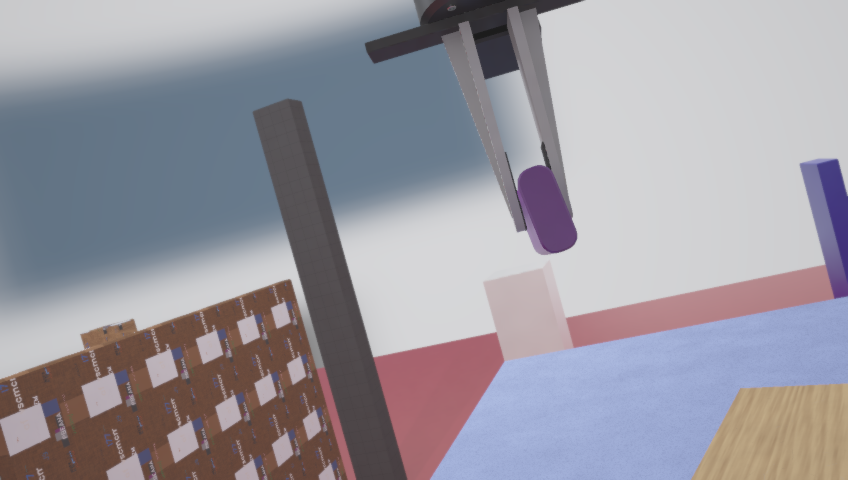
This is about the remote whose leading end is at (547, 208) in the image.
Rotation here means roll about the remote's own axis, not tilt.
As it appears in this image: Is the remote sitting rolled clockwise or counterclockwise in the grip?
counterclockwise

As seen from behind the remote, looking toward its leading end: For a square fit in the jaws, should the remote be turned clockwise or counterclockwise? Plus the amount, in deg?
6° counterclockwise
